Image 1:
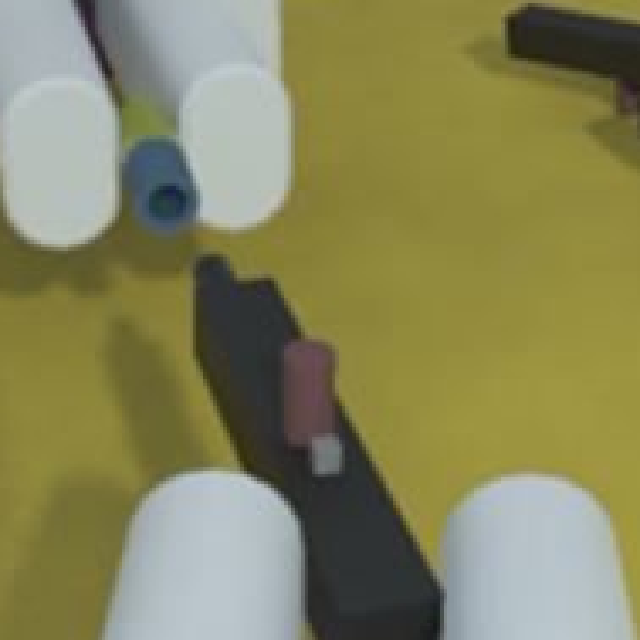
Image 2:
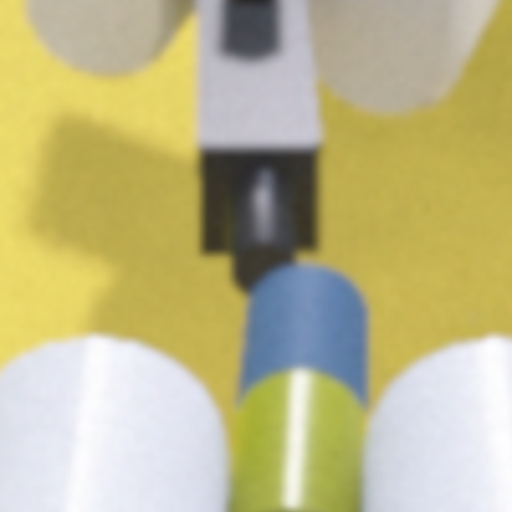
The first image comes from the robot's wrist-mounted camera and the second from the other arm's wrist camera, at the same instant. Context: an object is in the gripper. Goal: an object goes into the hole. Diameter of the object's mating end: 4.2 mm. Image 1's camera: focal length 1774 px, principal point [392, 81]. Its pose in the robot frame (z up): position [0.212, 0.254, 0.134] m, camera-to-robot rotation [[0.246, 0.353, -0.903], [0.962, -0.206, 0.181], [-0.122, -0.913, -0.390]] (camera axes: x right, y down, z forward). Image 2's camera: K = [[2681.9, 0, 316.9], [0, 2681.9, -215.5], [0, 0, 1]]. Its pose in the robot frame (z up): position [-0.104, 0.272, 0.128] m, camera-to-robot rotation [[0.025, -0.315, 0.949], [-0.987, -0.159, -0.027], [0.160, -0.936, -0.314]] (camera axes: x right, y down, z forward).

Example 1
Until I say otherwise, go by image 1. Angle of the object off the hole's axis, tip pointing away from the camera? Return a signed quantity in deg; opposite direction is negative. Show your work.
If it were straight, the object would be seen about 27° from end-on
It's seen about 31° from end-on
Its tail end leans 31 - 27 = 4° away from the camera, so its tip points towards the camera
Answer: -4
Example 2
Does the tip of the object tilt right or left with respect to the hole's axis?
left
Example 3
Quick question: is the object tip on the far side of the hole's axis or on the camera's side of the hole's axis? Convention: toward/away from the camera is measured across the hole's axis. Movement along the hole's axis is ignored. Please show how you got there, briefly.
Image 1: tip at [210, 269], hole at [167, 203]
Image 2: tip at [263, 271], hole at [307, 318]
Let g be the gap along the axis, d the offset away from image 1's camera, and s the offset to the right in image 1
s ≈ 2.1 mm
In image 1 it looks 8.0 mm out along the axis: 0.41 g + 0.91 d - 0.01 s = 8.0
In image 2 it looks 2.7 mm out along the axis: 0.52 g - 0.83 d + 0.19 s = 2.7
Solving: g = 10.8 mm, d = 4.0 mm
Answer: far side
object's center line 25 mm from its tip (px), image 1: [270, 393]
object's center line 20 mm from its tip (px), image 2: [256, 137]
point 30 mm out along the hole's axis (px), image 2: [321, 89]
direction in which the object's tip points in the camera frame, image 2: [0.04, 0.30, -0.95]
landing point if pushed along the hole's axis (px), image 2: [254, 365]
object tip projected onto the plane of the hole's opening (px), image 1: [196, 228]
